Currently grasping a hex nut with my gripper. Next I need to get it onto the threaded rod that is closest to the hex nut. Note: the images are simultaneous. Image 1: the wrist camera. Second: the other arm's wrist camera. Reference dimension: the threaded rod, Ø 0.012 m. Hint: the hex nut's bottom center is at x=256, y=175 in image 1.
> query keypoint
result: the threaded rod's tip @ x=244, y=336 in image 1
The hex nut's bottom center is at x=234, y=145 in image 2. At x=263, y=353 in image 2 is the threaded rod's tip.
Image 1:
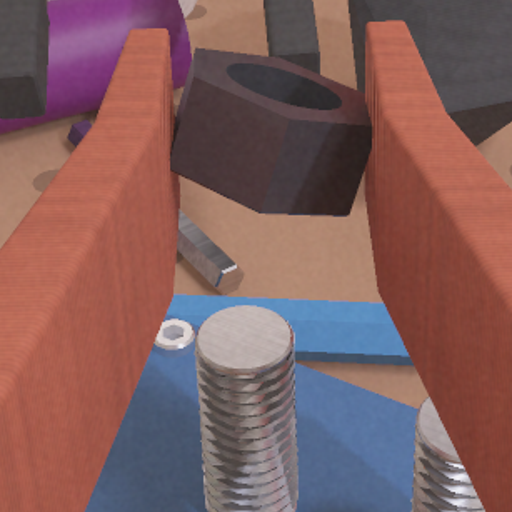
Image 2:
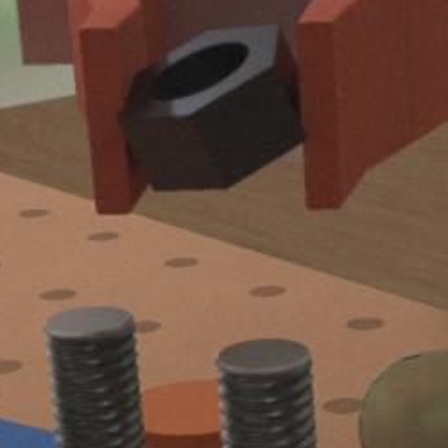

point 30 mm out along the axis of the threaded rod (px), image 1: x=233, y=119
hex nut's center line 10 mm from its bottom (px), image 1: x=283, y=87
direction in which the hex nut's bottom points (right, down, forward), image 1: [-0.28, 0.93, 0.24]
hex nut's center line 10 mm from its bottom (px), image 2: x=199, y=72
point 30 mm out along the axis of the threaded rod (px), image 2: x=247, y=107
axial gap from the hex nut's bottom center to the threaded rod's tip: 25 mm
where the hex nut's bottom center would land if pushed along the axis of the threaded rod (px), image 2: x=248, y=345
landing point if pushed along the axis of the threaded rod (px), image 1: x=263, y=354
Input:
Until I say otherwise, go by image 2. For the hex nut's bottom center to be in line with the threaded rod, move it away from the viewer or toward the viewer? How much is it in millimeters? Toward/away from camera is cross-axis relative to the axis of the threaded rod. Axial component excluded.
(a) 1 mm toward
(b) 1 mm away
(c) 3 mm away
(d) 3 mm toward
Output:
d
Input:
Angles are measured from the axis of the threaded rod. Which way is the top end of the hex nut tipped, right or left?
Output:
It's tipped left.
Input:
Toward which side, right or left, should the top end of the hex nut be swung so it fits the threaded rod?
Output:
right
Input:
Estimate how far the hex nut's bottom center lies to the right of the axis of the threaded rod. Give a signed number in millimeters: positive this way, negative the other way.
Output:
-2
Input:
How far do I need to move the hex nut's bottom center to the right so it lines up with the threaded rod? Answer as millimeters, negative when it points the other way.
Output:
+2
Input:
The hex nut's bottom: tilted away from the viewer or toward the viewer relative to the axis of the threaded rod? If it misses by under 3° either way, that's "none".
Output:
away
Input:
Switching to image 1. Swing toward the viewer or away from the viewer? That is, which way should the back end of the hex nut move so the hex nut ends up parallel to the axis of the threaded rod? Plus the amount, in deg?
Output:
toward, 14.6°
